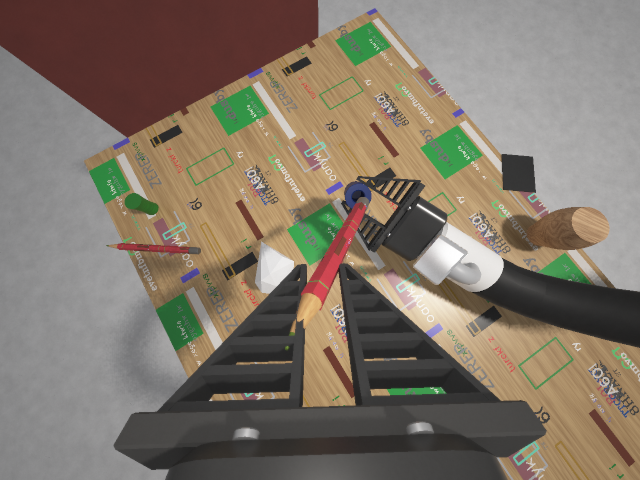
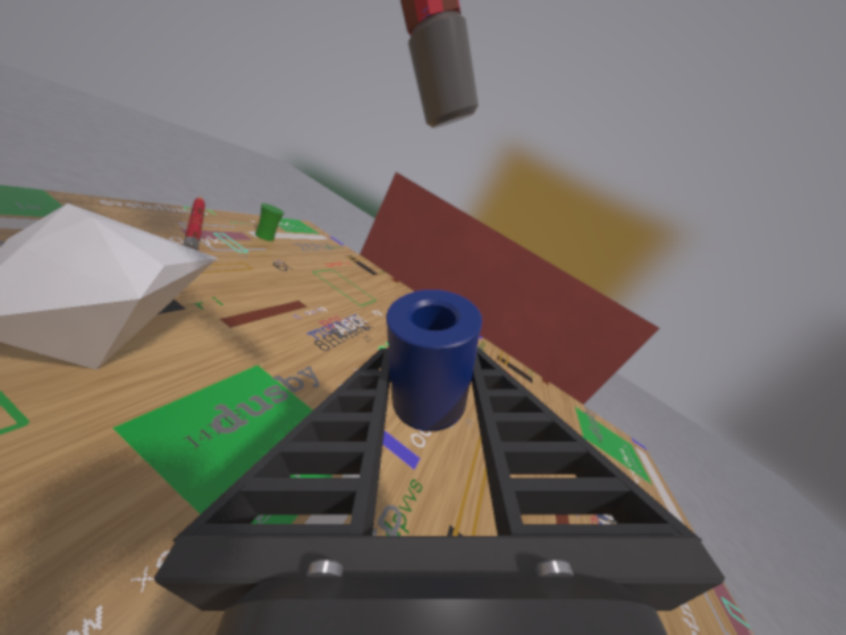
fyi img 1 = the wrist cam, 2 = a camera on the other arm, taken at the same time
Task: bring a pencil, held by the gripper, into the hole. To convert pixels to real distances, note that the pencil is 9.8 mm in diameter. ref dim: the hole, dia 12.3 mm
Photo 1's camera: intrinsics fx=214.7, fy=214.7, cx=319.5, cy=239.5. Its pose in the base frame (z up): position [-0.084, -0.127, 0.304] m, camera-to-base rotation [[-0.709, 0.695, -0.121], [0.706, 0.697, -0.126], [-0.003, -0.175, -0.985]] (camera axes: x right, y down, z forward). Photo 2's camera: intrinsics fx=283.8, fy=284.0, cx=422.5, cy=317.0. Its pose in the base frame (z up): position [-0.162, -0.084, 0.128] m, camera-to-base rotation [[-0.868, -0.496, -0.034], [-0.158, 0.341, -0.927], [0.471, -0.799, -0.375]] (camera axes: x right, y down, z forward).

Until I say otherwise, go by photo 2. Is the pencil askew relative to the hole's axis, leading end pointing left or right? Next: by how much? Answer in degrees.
right, 18 deg
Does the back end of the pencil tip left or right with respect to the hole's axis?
left
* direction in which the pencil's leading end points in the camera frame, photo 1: [0.34, -0.47, 0.81]
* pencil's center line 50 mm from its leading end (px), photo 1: [349, 229]
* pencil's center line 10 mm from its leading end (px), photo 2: [439, 51]
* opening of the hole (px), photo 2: [434, 314]
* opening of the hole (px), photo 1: [358, 197]
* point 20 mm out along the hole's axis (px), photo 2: [438, 244]
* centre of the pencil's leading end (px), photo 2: [453, 121]
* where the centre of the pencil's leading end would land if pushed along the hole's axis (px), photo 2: [439, 312]
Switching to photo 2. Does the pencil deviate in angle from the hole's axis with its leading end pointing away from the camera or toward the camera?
toward
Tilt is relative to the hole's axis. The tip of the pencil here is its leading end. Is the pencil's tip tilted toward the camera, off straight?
Yes.
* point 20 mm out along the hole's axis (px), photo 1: [360, 200]
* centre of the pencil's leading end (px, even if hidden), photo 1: [363, 202]
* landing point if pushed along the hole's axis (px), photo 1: [358, 195]
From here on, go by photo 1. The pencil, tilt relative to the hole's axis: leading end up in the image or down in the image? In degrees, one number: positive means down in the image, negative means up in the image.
-11
